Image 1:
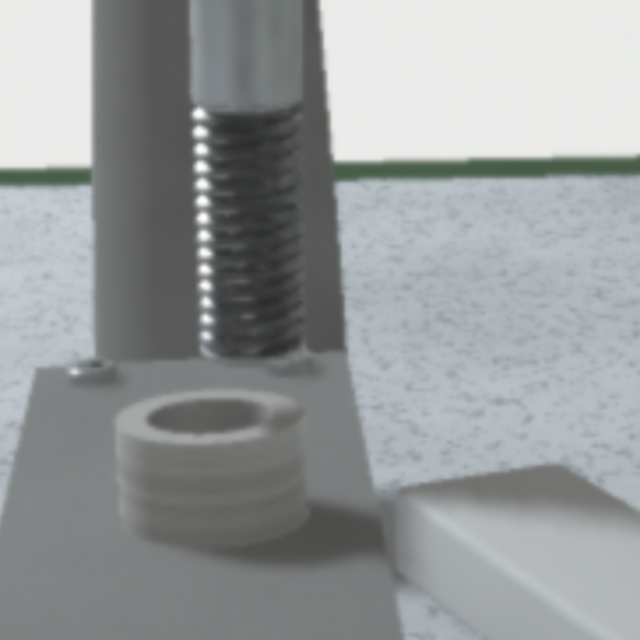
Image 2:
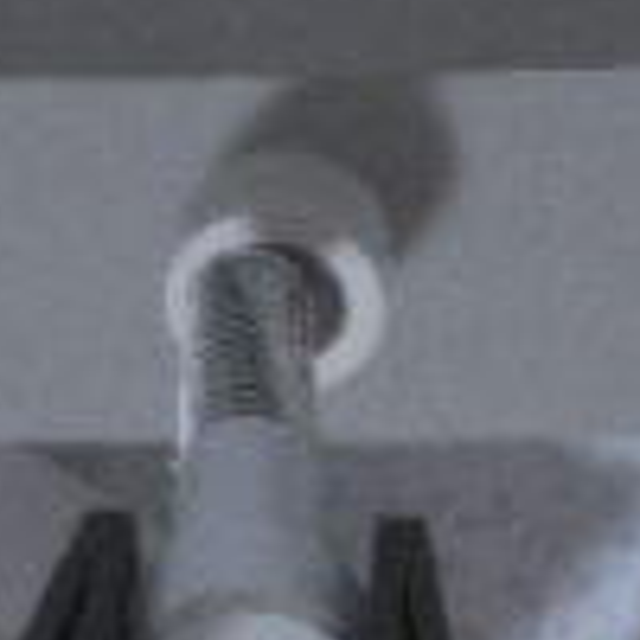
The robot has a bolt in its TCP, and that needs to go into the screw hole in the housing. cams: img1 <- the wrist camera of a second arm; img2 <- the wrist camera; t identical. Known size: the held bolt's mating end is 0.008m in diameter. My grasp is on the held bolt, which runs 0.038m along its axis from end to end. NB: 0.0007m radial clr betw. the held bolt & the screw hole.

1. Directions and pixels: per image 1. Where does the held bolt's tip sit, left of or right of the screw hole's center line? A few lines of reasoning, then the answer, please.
Leading end at (252, 350), screw hole at (209, 416)
Gap along the axis ≈ 4.6 mm
Pushed straight in, it lands at (254, 410)
Its miss has a component of 45.8 px right
Scale that way ≈ 13.45 px/mm
Offset = 45.8 / 13.45 = 3.4 mm
Final answer: right

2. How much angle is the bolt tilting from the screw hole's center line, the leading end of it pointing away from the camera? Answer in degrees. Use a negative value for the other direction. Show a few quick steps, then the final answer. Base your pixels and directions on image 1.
If it were straight, the bolt would be seen about 75° from end-on
It's seen about 70° from end-on
Its tail end leans 75 - 70 = 5° towards the camera, so its leading end points away from the camera
Final answer: 5

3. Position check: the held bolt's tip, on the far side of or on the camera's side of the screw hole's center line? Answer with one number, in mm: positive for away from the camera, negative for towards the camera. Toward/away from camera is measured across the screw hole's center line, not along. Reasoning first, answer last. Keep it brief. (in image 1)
Image 1: leading end at (252, 350), screw hole at (209, 416)
Image 2: leading end at (248, 299), screw hole at (273, 305)
Let g be the gap along the axis, d the offset away from image 1's camera, and s the offset to the right in image 1
s ≈ 3.4 mm
In image 1 it looks 4.7 mm out along the axis: 0.96 g + 0.28 d = 4.7
In image 2 it looks -1.6 mm across the axis (right is positive): -0.98 d - 0.2 s = -1.6
Solving: g = 4.6 mm, d = 0.9 mm
Final answer: 0.9

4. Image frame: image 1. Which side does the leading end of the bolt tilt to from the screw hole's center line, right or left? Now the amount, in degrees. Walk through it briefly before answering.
Leading end at (252, 350)
20 mm back along its center line: (247, 81)
If it were straight, that would be at (242, 76)
The difference has a component of 4.6 px right
At about 14.23 px/mm, that's 4.6 / 14.23 = 0.3 mm
Its tail end leans asin(0.3 / 20) = 1° that way, so its leading end points left
Final answer: left, 1°
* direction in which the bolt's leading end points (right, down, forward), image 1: [0.06, 0.88, 0.47]
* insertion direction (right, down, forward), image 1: [0.07, 0.92, 0.39]
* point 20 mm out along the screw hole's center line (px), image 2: (246, 490)
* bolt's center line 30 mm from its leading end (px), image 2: (248, 595)
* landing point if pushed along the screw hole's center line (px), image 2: (254, 260)
